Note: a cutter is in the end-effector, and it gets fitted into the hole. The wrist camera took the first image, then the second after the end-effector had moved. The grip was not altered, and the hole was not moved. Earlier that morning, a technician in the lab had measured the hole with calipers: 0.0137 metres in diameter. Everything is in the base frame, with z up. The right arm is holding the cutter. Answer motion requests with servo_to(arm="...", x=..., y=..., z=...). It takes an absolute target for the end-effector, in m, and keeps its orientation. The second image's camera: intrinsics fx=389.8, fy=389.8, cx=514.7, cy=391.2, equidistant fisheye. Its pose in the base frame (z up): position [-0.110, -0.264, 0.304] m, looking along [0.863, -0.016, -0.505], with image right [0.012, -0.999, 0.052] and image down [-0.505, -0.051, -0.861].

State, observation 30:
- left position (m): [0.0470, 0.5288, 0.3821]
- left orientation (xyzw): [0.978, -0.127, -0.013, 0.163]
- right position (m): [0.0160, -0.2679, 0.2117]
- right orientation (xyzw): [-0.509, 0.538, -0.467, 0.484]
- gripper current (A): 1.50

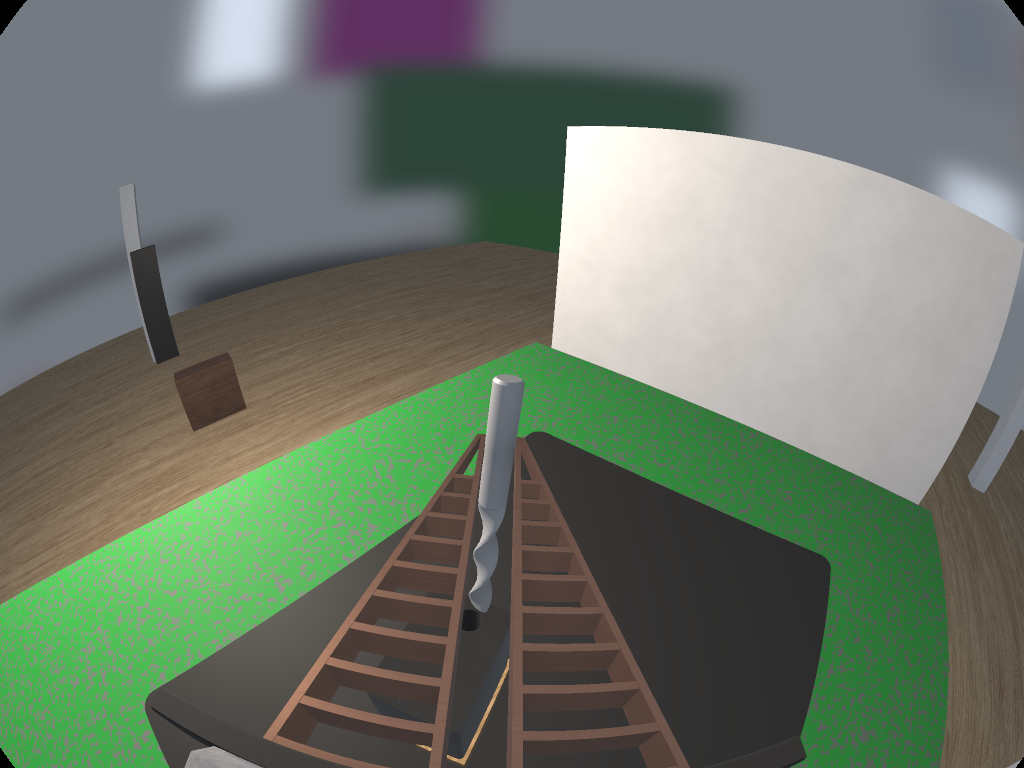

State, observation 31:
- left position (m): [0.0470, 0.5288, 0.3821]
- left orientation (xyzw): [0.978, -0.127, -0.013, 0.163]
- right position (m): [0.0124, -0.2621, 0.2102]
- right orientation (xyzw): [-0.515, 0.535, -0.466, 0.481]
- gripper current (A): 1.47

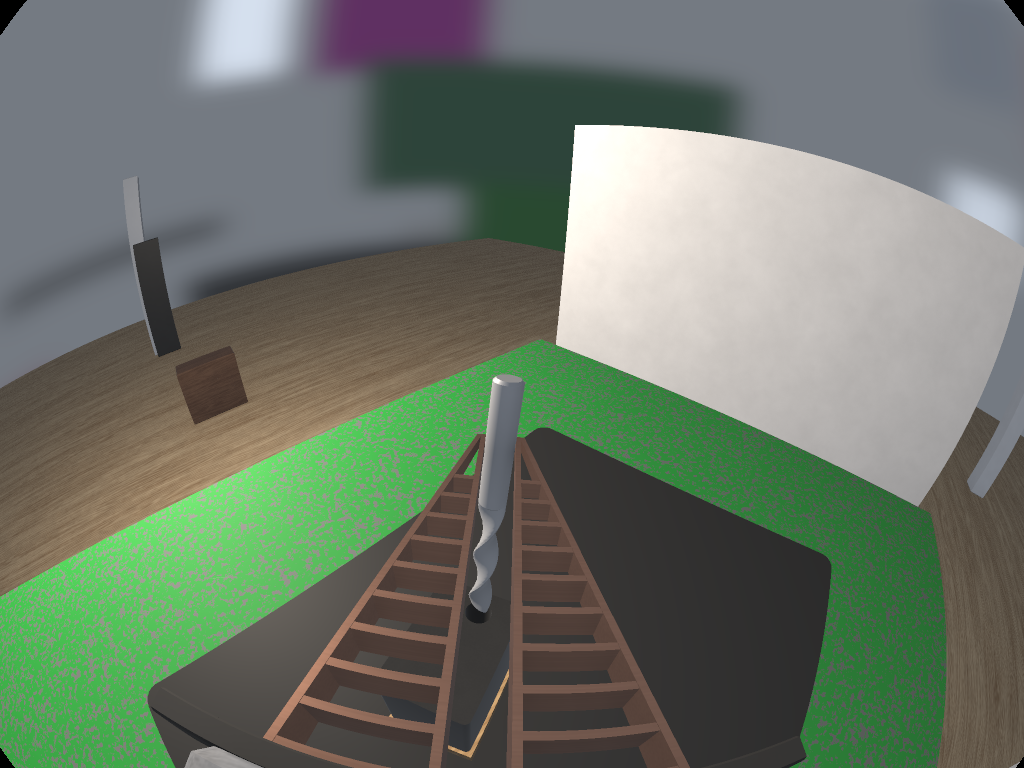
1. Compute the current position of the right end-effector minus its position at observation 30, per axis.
[-0.0036, 0.0058, -0.0015]

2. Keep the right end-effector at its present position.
servo_to(arm="right", x=0.0124, y=-0.2621, z=0.2102)
